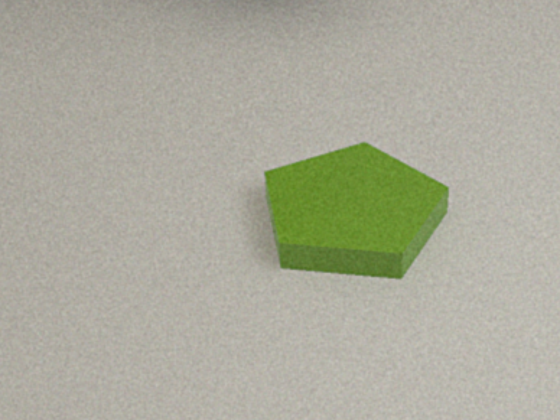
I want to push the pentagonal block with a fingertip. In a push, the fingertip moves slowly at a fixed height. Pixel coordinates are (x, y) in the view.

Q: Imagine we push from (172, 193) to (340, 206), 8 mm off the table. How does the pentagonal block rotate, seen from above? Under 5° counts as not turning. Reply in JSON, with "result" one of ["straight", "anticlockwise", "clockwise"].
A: {"result": "straight"}
